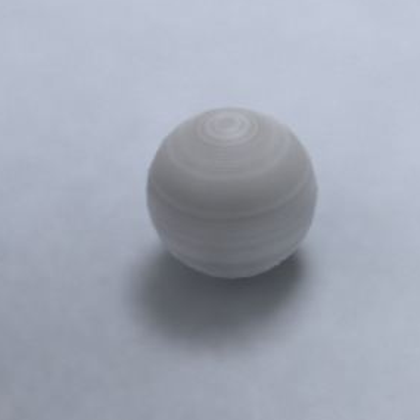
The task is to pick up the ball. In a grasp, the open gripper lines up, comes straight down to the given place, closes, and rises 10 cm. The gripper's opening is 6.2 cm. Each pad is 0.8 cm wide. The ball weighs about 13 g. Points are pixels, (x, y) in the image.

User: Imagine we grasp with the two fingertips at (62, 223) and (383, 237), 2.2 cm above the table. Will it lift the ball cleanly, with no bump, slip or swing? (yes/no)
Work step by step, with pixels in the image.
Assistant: Way in: clear.
The fingers overlap it by 0.7 cm from their tips.
They meet a corner or a slope.
That's too steep for friction to hold.
Answer: no
